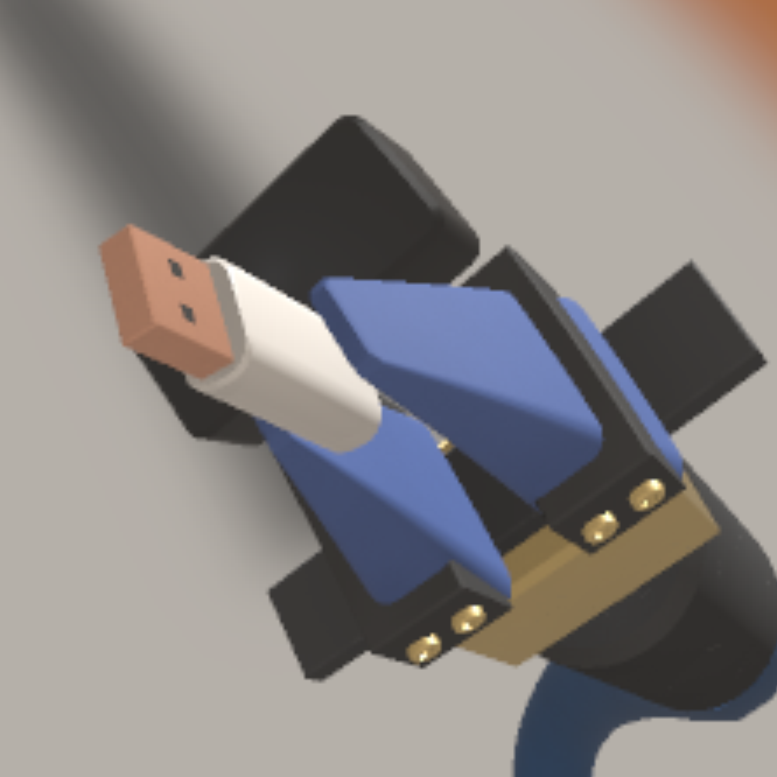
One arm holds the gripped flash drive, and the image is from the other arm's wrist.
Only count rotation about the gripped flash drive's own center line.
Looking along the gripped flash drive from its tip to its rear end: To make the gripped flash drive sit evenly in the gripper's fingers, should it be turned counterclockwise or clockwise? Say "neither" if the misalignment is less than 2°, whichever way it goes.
counterclockwise
